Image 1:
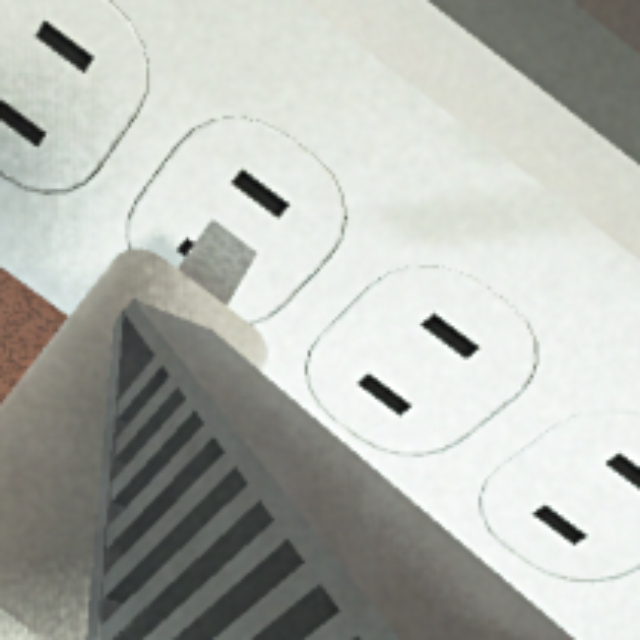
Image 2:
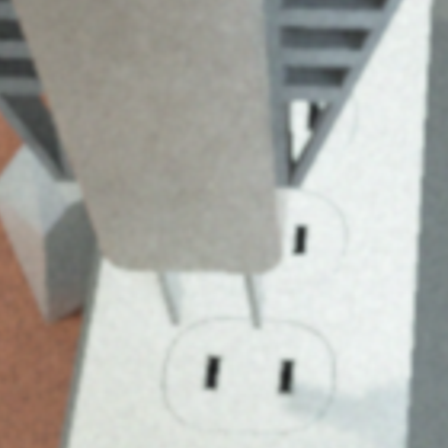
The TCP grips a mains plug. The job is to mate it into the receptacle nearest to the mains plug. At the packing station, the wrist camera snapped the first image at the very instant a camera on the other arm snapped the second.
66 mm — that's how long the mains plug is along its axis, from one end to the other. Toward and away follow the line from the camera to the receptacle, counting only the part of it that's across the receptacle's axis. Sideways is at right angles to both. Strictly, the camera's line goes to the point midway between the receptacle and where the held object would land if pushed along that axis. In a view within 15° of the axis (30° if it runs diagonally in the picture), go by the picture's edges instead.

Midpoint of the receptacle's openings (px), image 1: (231, 228)
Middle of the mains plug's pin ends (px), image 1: (201, 276)
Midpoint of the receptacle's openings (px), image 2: (249, 374)
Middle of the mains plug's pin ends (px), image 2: (218, 312)
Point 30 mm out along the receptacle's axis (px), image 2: (229, 249)
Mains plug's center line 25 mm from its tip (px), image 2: (192, 195)
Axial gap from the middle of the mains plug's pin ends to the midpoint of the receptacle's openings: 16.8 mm
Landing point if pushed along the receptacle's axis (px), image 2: (231, 377)
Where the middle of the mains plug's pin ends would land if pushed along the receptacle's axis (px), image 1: (240, 208)
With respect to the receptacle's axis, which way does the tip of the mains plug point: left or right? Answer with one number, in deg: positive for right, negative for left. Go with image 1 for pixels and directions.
+2
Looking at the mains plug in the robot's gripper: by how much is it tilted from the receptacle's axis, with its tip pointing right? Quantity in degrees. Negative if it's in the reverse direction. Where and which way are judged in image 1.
+2
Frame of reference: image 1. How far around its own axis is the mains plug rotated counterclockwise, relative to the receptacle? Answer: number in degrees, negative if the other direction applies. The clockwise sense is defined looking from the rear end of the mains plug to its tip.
+1
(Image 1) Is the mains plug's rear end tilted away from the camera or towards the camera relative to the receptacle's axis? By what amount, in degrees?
1 degree towards
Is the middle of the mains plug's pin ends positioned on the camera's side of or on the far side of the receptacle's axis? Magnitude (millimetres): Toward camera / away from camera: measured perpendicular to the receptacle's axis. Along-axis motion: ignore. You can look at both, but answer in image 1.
3.1 mm to the camera's side
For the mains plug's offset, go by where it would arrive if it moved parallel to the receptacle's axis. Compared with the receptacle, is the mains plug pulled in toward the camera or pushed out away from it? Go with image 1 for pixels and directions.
Pulled in
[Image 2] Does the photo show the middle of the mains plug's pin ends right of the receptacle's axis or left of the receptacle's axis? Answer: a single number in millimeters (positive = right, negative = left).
-3.1
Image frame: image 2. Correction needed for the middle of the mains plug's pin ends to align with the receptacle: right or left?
Right
